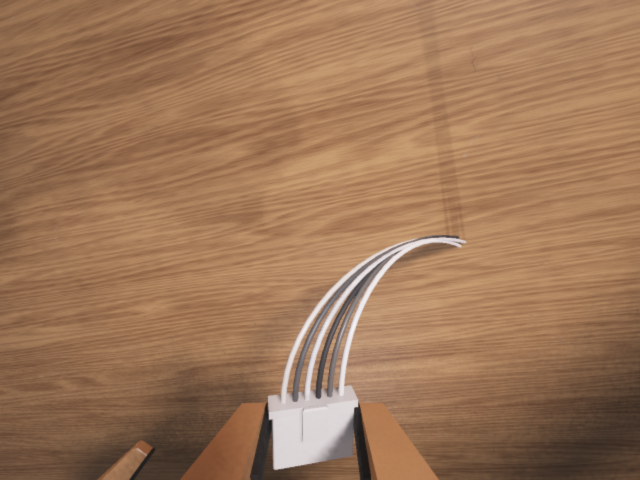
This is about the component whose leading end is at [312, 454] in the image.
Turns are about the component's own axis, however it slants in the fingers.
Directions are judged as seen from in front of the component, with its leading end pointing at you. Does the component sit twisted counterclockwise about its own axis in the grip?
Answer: no
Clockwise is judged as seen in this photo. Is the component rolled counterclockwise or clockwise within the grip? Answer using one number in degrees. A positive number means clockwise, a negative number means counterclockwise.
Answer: -12
